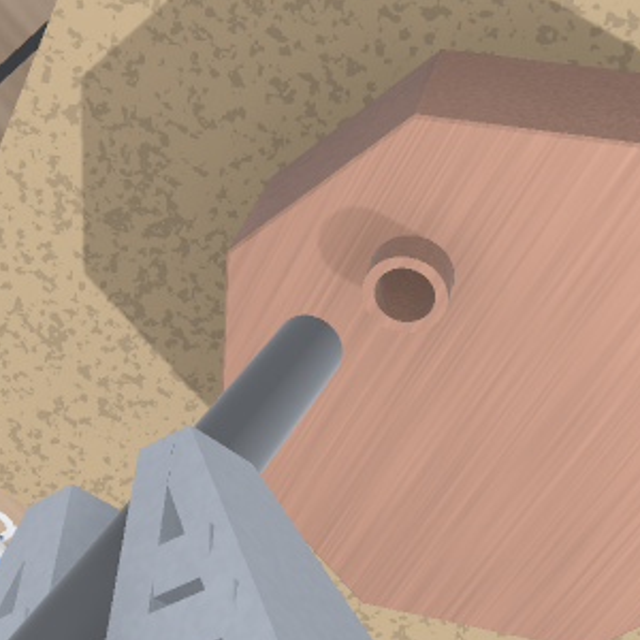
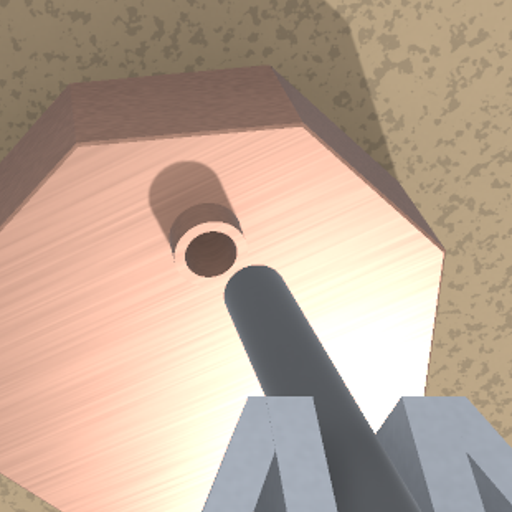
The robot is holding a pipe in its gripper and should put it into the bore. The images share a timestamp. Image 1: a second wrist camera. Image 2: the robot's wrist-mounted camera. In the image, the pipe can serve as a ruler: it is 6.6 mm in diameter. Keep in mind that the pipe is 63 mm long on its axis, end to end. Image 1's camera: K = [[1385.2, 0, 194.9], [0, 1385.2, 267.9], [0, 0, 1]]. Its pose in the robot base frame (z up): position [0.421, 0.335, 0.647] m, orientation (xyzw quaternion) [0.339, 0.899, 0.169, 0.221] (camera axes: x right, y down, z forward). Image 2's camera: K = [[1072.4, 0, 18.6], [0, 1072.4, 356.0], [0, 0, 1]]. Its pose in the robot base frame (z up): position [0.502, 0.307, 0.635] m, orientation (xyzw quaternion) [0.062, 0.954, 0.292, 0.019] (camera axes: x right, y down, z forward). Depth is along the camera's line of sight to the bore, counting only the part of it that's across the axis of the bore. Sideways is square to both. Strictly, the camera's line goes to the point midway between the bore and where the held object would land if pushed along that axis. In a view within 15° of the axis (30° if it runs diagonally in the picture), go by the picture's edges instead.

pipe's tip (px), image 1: (309, 347)
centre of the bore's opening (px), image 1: (404, 295)
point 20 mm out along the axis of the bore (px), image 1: (373, 390)
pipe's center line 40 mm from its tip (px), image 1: (132, 569)
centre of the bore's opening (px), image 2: (210, 254)
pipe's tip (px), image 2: (254, 293)
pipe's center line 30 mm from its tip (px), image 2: (325, 432)
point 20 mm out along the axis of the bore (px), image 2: (236, 338)
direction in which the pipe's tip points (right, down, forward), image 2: [0.01, -0.43, 0.90]
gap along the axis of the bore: 25.3 mm
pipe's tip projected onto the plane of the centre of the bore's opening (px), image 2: (218, 190)
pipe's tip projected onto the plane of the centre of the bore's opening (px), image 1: (358, 231)
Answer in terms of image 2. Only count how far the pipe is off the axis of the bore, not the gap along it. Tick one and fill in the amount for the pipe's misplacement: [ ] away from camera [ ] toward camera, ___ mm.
Toward camera, 8.4 mm
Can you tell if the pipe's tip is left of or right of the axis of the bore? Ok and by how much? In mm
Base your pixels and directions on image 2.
right, 3.4 mm
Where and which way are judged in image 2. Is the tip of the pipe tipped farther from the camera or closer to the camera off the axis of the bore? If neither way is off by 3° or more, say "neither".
farther
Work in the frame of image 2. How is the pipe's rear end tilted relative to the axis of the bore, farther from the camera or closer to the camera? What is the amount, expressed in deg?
closer, 8°
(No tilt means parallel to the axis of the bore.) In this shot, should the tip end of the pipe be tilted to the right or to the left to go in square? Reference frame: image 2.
It should be tilted to the right.
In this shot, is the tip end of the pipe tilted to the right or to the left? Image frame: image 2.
It's tilted to the left.
